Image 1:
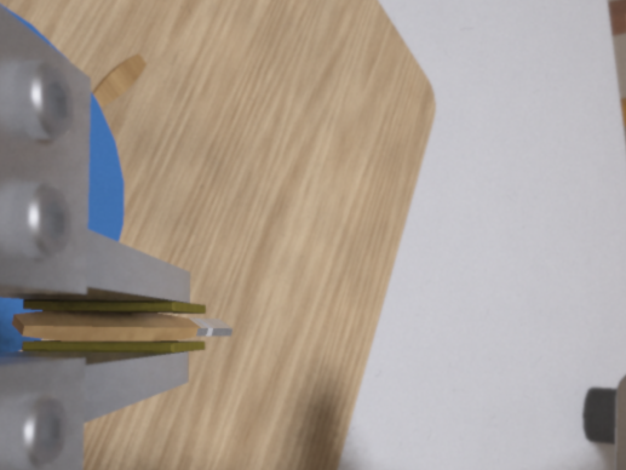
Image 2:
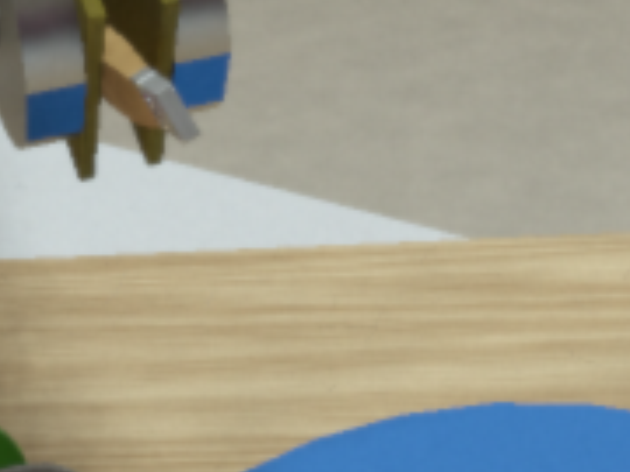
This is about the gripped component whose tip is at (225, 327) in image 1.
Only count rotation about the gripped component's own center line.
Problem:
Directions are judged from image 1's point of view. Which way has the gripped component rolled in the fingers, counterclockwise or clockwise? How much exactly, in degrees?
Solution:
clockwise, 22 deg
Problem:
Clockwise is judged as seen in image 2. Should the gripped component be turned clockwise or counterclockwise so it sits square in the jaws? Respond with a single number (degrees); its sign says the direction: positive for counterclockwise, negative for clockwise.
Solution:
-22
